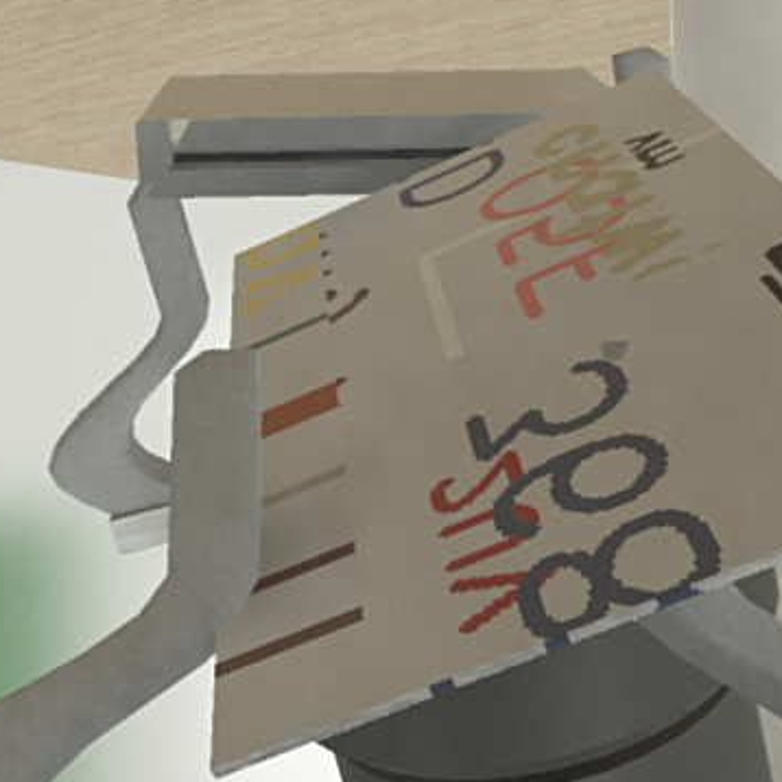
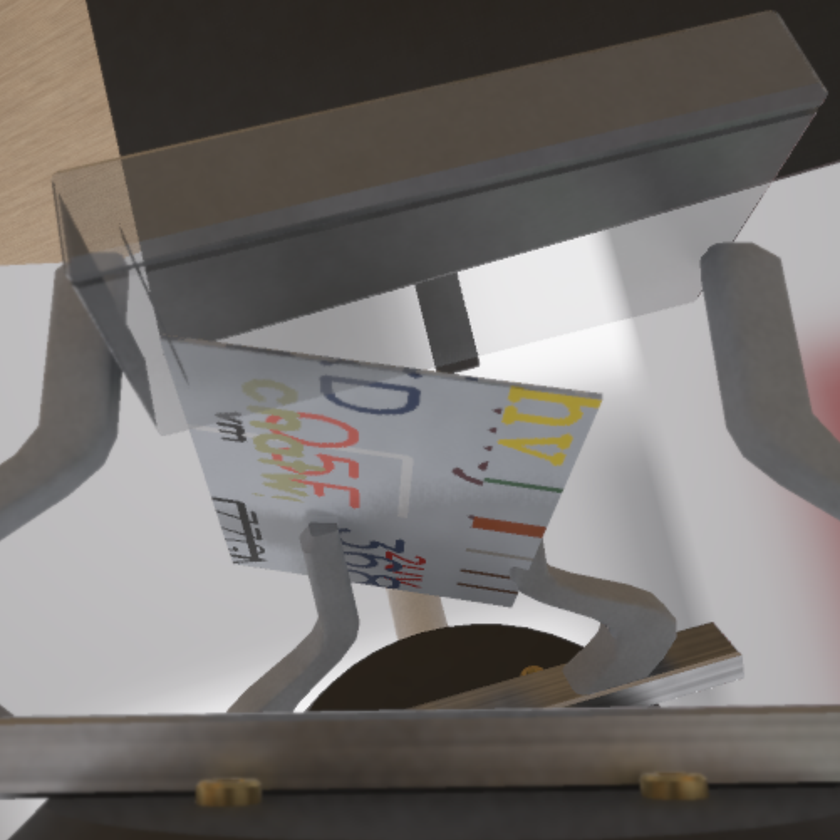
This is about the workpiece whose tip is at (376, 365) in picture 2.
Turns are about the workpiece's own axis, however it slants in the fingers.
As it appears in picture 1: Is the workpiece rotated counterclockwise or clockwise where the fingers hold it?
counterclockwise
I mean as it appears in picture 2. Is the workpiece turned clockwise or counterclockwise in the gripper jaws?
clockwise
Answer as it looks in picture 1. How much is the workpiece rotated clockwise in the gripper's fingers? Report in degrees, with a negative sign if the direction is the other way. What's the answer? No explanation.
-23
